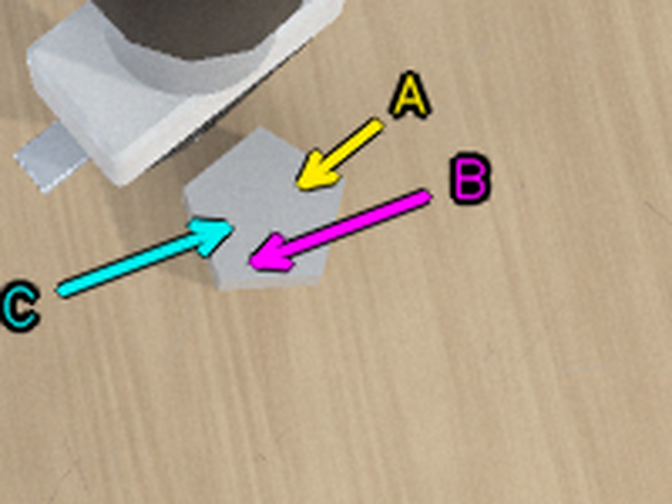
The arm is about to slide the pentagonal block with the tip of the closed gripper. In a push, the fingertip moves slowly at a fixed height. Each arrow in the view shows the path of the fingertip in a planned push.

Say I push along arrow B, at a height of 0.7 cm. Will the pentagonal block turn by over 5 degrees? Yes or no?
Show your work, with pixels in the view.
The push goes from (424, 196) to (257, 261).
In the view, it goes mostly left.
The center of mass is at (264, 215).
The push's line passes below the center of mass.
Pushing left, below the center of mass, turns it clockwise.
Answer: Yes
